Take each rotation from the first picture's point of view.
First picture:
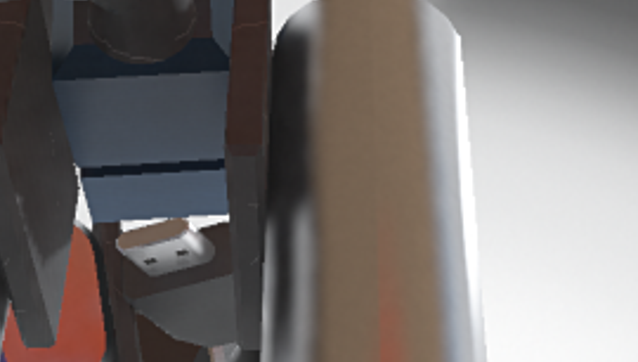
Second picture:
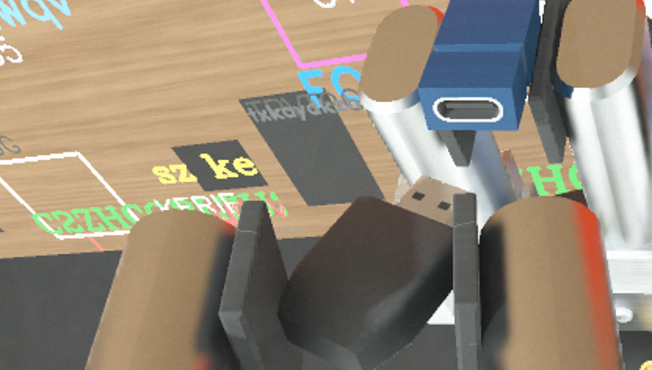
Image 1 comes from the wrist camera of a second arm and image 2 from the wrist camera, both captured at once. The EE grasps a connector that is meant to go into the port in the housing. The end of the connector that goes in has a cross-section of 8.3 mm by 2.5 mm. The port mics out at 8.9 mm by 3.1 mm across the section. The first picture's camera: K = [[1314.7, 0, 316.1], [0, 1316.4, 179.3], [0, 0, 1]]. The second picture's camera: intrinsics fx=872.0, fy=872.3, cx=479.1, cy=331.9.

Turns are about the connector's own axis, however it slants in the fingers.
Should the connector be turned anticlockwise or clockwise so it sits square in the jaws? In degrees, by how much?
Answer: anticlockwise, 8 degrees
